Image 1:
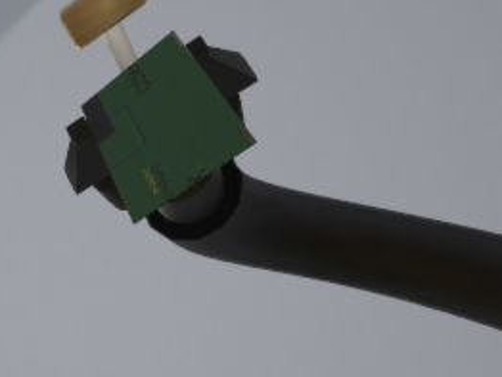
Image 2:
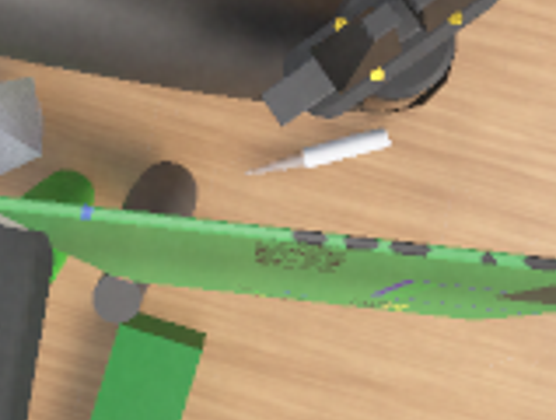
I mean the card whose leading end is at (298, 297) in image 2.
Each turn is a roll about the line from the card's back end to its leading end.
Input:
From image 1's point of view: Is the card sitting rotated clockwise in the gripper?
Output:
No

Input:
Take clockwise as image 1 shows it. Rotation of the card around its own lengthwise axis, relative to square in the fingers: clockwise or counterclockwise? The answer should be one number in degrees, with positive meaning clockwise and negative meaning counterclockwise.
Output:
-6

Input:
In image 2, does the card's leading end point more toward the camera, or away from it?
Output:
Away
